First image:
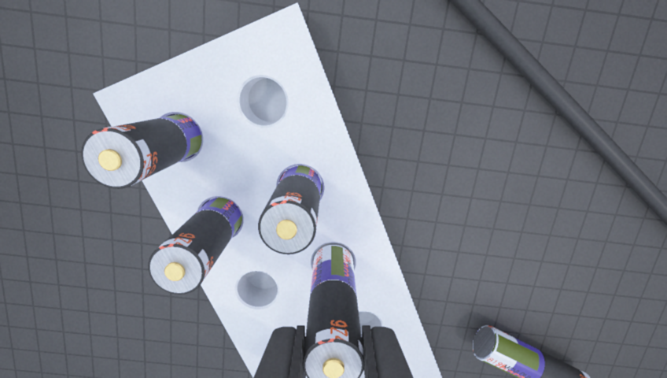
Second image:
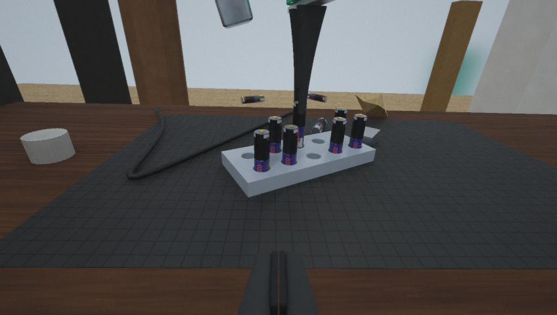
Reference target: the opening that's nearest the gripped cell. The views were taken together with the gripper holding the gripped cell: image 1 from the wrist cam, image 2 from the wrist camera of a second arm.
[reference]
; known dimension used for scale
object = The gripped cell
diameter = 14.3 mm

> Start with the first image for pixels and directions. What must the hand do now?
It's lined up and straight, so slide it straight in.
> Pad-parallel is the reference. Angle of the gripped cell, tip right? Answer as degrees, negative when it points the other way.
0
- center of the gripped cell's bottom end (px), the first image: (333, 262)
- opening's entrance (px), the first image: (333, 262)
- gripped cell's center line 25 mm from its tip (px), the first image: (333, 302)
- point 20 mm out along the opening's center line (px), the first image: (333, 293)
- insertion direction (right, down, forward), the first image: [0.00, -0.28, 0.96]
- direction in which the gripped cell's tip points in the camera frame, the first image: [0.00, -0.28, 0.96]
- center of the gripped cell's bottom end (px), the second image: (297, 145)
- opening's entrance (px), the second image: (297, 145)
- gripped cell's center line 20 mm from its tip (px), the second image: (298, 128)
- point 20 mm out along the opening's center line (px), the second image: (298, 129)
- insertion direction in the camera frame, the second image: [-0.03, 0.90, 0.44]
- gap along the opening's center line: 0.2 mm
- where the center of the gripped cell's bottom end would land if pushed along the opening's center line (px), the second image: (297, 145)
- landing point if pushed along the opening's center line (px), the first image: (333, 262)
